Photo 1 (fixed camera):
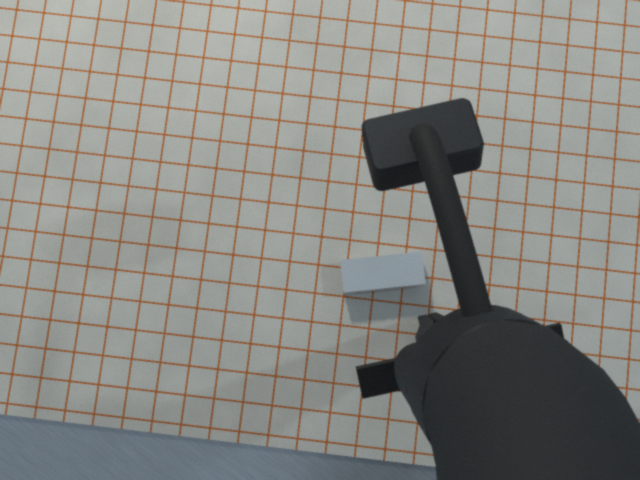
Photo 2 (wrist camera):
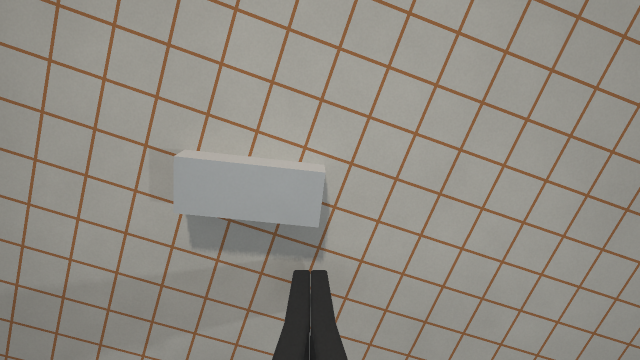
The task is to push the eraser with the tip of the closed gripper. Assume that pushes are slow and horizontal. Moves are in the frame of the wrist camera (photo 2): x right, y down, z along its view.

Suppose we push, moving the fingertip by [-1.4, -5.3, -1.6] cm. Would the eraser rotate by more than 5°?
Yes

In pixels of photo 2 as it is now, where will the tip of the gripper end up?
[271, 159]

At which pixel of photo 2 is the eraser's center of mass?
[251, 188]
